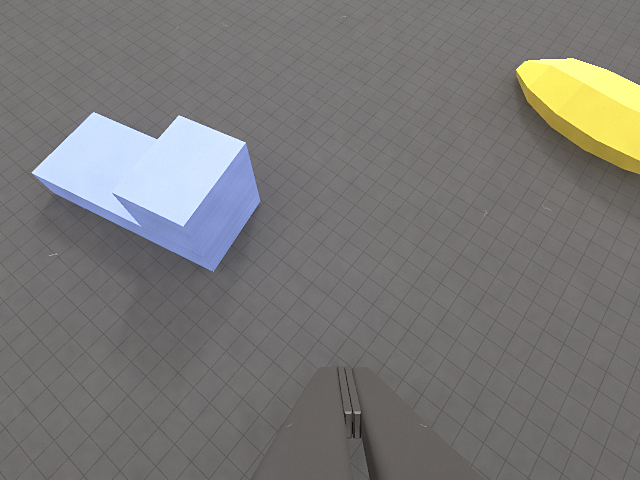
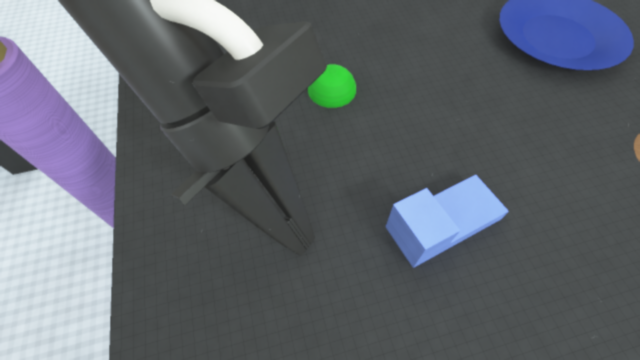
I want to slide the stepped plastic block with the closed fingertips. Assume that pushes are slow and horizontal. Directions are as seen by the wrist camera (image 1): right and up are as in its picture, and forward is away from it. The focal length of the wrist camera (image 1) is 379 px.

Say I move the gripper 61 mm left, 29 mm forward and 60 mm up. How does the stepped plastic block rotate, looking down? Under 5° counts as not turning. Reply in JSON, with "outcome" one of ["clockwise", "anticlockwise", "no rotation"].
{"outcome": "no rotation"}
